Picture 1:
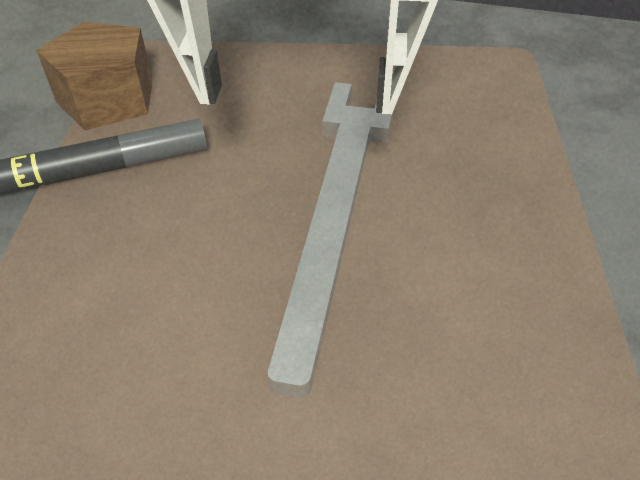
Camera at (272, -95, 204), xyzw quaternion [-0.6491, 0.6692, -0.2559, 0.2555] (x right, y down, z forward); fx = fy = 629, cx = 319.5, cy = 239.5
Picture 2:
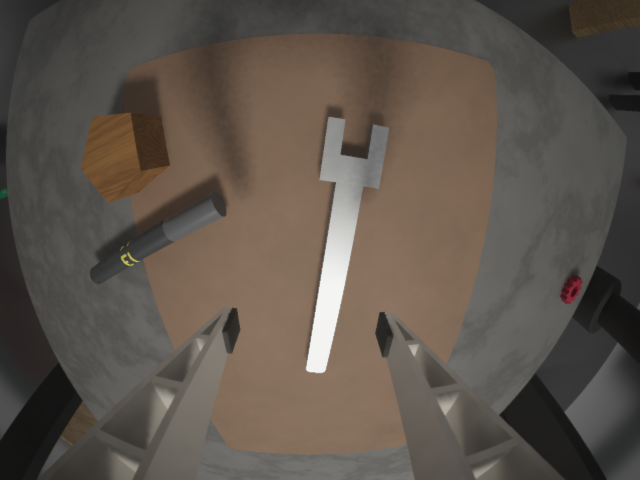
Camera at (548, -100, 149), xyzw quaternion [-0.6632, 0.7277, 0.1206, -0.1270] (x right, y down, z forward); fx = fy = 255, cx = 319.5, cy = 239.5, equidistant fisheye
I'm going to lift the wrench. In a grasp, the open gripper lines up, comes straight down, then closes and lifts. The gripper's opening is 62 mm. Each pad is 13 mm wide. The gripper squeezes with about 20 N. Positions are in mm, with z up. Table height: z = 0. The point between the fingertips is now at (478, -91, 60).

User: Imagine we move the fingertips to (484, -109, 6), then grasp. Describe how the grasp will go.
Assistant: It's held firmly, and lifts cleanly.
